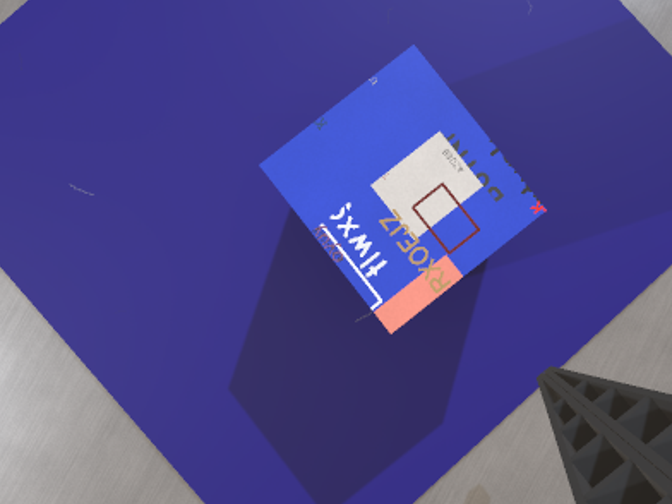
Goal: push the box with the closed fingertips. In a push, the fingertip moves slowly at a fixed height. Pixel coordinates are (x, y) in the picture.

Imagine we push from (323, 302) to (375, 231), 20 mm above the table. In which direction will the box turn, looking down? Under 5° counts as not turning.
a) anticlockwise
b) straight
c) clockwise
b
